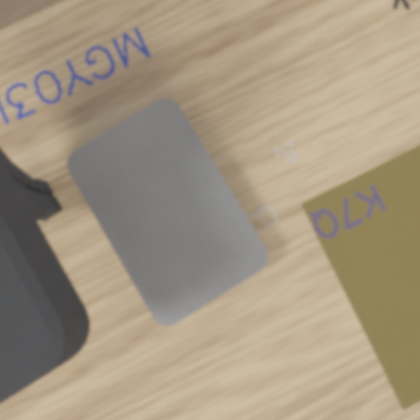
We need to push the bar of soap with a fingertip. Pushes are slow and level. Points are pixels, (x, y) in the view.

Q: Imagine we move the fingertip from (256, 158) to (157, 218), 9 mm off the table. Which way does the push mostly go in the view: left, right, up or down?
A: left

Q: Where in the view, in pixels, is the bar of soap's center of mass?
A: (169, 210)

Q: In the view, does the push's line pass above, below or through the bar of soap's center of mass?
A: Through it

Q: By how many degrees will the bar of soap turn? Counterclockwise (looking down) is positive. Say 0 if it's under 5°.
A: 0
